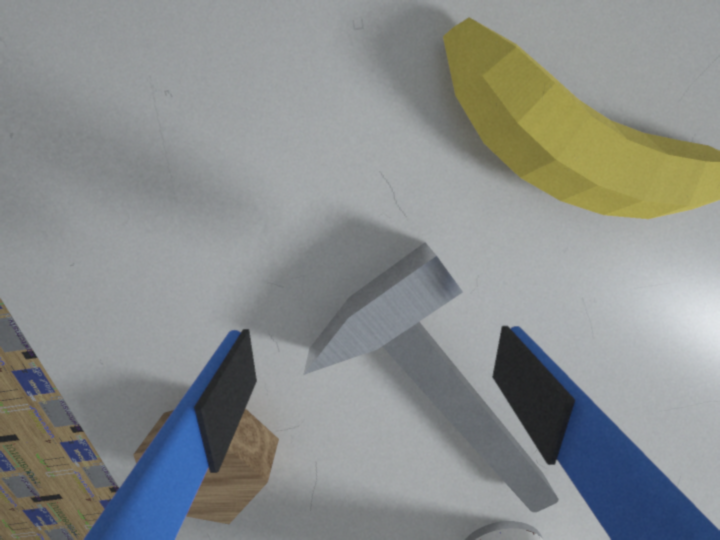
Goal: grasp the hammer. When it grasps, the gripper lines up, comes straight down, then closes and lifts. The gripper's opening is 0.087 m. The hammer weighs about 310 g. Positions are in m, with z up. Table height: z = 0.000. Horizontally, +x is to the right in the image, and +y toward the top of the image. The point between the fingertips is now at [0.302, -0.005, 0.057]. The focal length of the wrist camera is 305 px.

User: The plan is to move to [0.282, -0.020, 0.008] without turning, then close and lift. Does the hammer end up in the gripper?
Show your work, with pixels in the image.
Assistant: Open fingertips: [247, 323] and [413, 321]
Their height above the table: 0.008 m
Way in: a finger hits the hammer at [420, 319].
Answer: No
